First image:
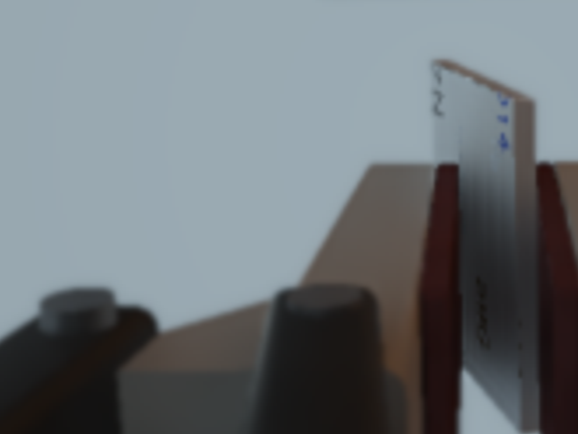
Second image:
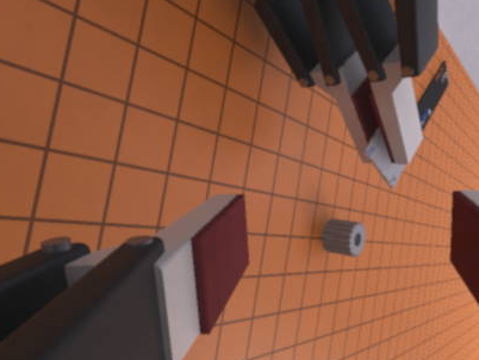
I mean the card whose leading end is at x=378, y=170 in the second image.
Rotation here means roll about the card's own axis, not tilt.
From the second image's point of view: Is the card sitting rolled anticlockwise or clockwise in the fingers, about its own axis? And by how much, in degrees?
Anticlockwise, 20 degrees

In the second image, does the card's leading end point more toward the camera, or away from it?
Toward
